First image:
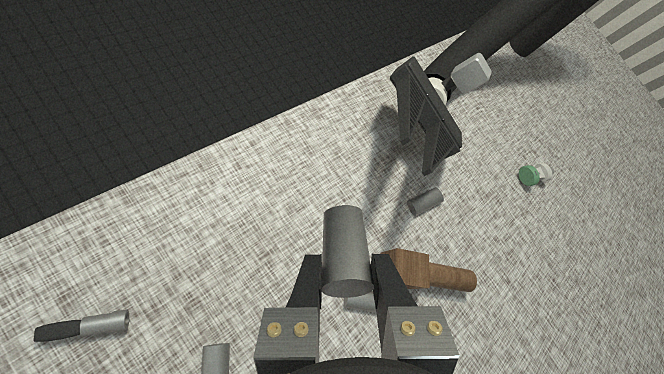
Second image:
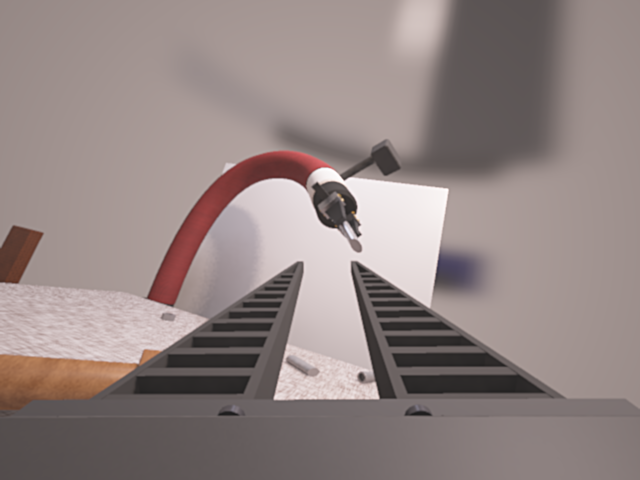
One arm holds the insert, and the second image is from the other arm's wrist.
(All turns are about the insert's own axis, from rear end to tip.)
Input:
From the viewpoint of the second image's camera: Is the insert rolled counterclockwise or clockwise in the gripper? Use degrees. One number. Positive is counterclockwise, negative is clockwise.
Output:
-5
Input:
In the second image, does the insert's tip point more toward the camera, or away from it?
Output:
Toward
